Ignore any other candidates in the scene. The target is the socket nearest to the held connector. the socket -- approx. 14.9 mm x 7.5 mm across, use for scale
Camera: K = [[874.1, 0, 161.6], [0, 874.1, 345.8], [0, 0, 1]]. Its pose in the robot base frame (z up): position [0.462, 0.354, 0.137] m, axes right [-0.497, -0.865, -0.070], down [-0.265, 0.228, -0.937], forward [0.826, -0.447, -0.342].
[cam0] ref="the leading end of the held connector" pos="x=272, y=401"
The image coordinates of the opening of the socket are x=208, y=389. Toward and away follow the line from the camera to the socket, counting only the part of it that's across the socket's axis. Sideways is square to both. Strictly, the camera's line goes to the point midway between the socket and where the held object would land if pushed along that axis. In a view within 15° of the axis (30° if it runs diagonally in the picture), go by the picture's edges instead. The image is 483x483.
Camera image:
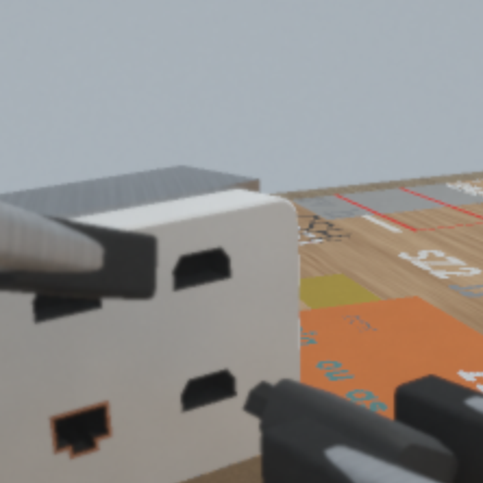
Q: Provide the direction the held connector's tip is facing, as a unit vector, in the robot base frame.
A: [1.00, 0.00, -0.01]
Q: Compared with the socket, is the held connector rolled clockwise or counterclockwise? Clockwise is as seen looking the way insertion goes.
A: clockwise
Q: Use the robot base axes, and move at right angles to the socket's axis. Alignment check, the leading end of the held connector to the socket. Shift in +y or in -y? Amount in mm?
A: +y, 4 mm
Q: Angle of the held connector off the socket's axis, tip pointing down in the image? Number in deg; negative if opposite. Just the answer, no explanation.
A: +1
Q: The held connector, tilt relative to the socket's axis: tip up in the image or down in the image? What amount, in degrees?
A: down, 1 deg
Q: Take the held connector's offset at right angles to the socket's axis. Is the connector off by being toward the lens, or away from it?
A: Away from the lens, 2 mm.
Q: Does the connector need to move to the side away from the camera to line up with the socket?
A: No
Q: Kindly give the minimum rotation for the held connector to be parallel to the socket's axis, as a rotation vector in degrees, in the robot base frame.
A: [0, -1, 0]
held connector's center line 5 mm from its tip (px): x=287, y=408
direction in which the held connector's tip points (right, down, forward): [-0.49, -0.25, 0.83]
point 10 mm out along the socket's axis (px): x=233, y=403
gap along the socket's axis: 19 mm
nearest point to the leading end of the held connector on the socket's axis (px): x=257, y=417
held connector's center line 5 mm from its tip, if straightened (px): x=287, y=409
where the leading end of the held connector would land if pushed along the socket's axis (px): x=222, y=374
